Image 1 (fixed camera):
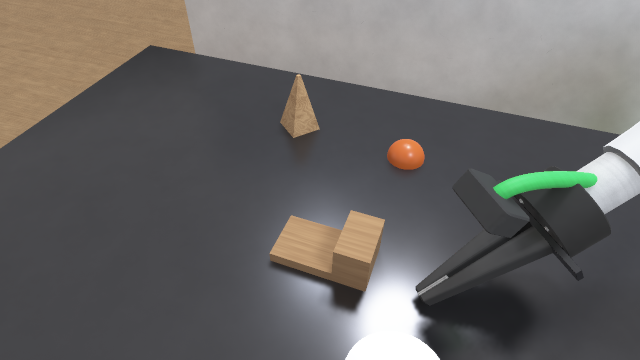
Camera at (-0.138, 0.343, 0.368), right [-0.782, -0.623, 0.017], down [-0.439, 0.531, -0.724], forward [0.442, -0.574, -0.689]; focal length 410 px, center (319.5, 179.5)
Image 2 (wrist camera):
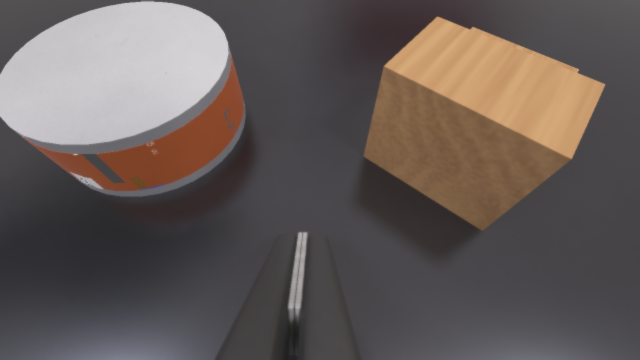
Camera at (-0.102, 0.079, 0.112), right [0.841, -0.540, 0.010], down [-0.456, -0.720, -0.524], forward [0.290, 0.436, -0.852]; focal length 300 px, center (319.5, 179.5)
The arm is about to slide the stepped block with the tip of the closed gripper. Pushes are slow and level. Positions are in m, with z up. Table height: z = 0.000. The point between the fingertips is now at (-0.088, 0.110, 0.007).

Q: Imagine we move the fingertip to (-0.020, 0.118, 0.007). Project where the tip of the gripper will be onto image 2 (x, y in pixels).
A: (427, 155)

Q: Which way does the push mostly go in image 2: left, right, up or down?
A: right

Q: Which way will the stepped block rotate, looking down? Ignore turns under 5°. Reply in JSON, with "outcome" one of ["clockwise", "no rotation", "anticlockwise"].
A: {"outcome": "no rotation"}
